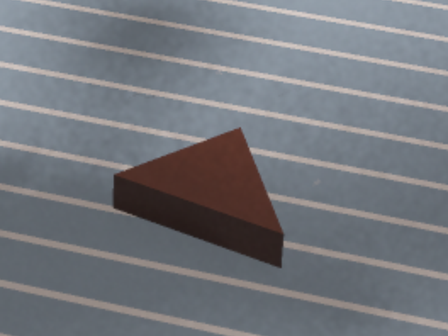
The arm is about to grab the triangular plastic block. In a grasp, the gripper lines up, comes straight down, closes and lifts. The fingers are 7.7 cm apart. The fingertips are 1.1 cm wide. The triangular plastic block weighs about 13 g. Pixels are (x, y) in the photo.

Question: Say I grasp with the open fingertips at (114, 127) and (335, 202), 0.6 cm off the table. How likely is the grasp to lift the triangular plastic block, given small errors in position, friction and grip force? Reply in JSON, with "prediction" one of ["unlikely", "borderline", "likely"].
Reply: {"prediction": "borderline"}
